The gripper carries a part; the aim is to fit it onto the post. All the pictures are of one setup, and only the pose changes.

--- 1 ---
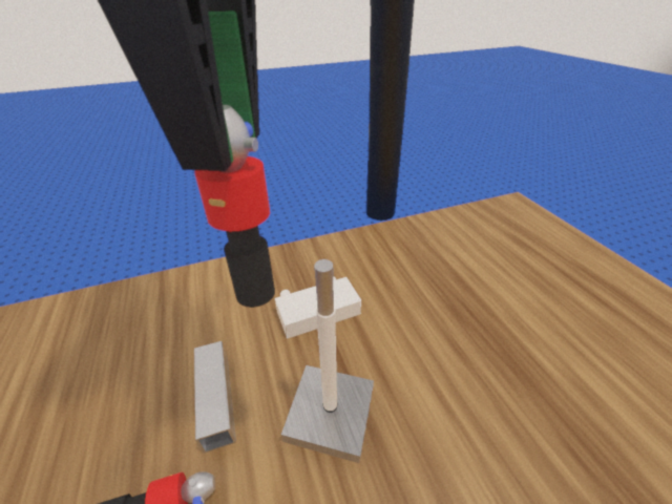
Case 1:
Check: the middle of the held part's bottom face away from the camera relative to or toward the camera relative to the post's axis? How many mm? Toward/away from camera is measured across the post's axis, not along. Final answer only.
Toward, 13.2 mm
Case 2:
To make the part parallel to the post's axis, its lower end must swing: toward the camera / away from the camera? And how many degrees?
Away, 3 deg
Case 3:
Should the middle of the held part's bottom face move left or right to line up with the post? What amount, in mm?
Right, 27.9 mm
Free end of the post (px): (323, 265)

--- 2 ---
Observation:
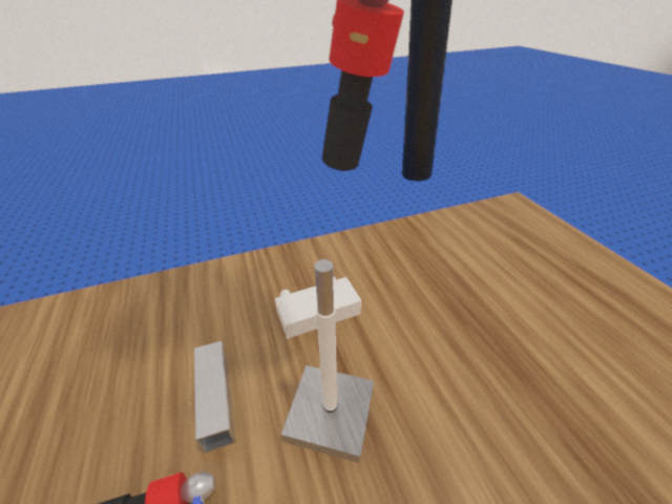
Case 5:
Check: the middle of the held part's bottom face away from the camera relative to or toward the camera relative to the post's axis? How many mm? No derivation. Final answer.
Away, 16.4 mm
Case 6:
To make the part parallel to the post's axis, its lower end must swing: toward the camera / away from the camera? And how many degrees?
Toward, 7 deg
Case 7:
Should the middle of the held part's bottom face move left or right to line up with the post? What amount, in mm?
Left, 7.6 mm
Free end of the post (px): (323, 265)

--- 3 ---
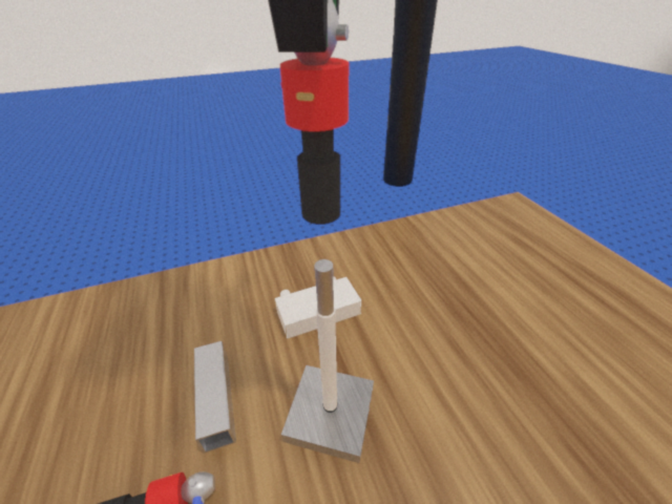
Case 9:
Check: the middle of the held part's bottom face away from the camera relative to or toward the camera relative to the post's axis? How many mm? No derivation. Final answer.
0.0 mm
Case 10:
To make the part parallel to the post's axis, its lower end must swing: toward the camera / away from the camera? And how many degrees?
0 deg
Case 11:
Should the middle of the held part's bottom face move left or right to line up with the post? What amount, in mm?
0.0 mm
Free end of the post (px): (323, 265)

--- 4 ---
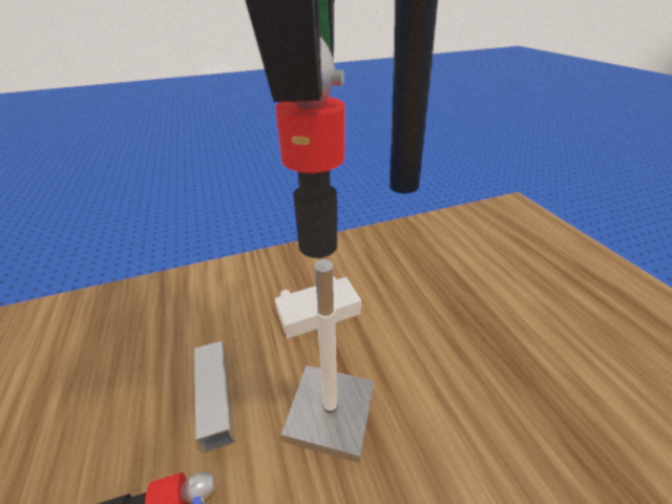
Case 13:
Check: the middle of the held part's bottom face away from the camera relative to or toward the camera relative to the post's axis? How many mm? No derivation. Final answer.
Toward, 7.7 mm
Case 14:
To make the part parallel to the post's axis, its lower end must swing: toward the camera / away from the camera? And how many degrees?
0 deg
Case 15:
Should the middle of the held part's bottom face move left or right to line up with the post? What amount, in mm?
Right, 1.8 mm
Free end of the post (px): (323, 265)

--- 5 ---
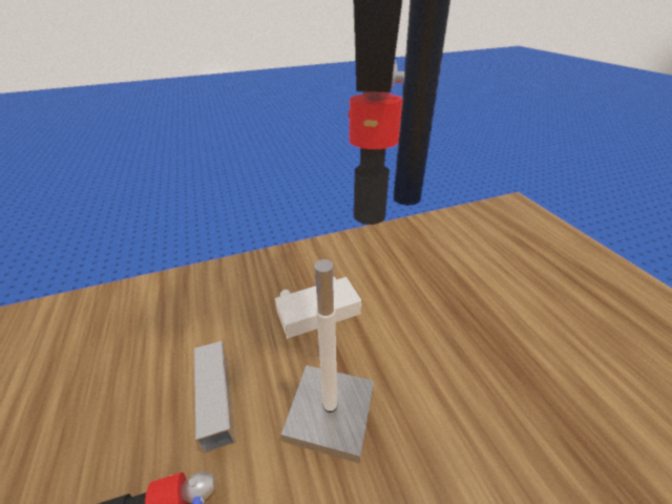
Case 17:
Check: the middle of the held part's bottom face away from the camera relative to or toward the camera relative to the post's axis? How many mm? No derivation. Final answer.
Away, 23.6 mm
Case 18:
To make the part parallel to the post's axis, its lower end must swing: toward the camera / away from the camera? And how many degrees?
Away, 4 deg
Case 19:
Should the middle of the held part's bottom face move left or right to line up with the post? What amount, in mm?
Left, 19.6 mm
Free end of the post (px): (323, 265)

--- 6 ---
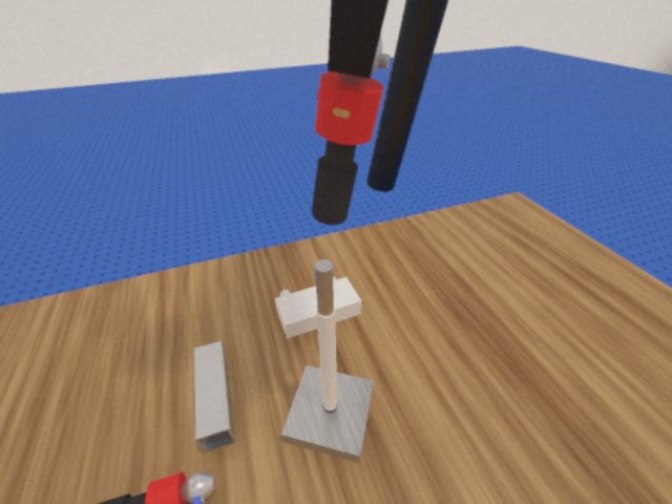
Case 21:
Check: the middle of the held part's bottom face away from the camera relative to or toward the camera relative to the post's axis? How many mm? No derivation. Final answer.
Away, 8.0 mm
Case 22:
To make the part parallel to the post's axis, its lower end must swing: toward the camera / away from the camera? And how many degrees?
Toward, 4 deg
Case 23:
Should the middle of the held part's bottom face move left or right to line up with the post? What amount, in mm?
Left, 3.1 mm
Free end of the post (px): (323, 265)
